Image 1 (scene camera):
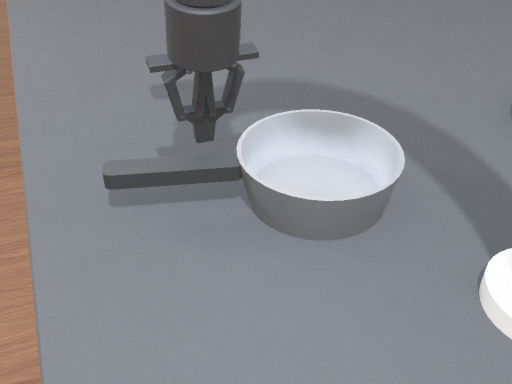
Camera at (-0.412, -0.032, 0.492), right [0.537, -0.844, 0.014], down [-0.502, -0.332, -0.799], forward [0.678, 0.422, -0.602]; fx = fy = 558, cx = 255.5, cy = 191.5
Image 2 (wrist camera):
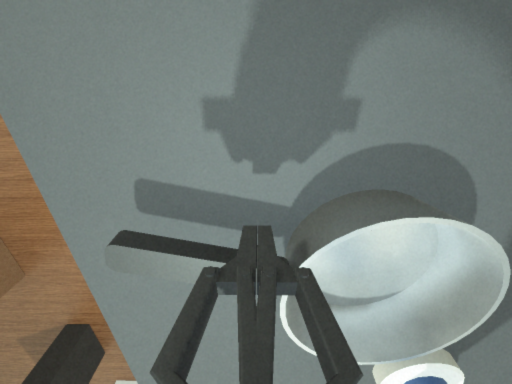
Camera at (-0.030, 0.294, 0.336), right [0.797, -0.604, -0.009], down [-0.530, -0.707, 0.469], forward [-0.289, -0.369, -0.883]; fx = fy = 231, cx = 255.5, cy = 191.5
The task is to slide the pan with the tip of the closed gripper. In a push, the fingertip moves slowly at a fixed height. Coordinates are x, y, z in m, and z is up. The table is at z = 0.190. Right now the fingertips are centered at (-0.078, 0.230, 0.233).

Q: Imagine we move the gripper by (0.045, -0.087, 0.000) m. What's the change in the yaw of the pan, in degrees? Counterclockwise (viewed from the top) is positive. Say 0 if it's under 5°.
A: -21

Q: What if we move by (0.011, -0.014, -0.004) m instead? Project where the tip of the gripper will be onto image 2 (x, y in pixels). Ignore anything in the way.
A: (286, 234)

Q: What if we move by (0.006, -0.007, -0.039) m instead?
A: (270, 199)

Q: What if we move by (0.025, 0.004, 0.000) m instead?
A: (289, 204)

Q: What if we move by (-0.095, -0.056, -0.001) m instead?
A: (202, 337)

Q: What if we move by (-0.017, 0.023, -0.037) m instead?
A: (217, 188)

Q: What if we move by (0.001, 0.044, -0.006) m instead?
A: (206, 168)

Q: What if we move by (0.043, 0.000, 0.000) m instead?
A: (325, 190)
